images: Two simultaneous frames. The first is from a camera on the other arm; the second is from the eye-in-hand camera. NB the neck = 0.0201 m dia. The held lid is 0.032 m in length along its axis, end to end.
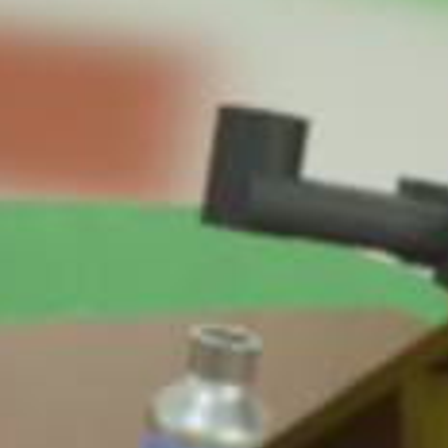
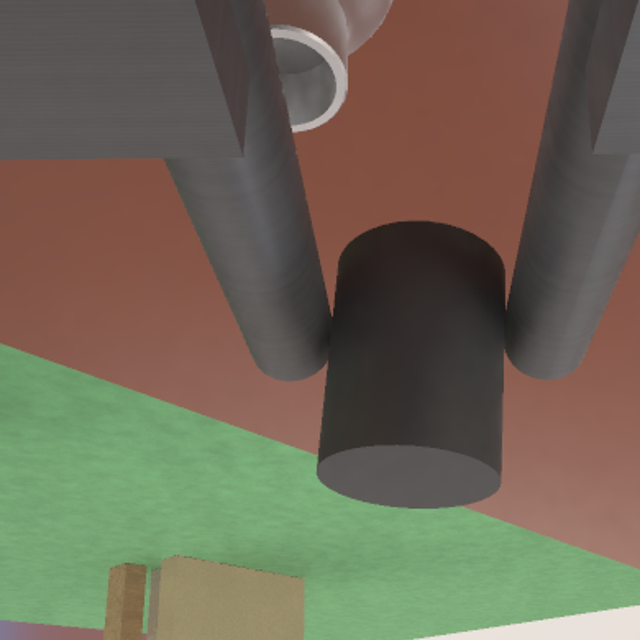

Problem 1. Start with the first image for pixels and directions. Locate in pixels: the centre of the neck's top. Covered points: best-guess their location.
(226, 335)
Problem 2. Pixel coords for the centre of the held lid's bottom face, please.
(244, 231)
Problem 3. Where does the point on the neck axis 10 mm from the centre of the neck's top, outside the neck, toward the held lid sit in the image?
(232, 302)
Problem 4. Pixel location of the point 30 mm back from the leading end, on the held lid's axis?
(263, 119)
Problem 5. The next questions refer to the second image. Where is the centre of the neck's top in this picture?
(283, 84)
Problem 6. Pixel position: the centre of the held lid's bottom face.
(421, 274)
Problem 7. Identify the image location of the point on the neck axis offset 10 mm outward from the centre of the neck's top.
(282, 135)
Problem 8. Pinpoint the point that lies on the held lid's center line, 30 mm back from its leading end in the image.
(409, 467)
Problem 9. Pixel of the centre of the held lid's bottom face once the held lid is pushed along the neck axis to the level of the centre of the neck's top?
(412, 95)
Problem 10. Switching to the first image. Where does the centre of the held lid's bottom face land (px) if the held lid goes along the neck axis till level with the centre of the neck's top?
(223, 352)
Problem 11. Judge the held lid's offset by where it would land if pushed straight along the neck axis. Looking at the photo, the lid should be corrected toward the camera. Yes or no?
No
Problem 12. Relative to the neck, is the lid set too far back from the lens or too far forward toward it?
Too far forward toward the lens, 20.3 mm.
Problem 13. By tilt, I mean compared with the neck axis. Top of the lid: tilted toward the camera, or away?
Away
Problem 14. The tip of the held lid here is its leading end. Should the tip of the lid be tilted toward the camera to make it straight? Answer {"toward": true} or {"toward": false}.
{"toward": false}
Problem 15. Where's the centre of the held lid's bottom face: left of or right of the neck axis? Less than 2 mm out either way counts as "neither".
neither
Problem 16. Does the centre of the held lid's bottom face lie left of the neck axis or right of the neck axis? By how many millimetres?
left, 0.1 mm
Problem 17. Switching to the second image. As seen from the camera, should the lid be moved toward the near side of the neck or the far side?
near
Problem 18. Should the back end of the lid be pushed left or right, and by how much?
Right, 6°
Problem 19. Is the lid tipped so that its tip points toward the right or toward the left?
Its tip points toward the right.
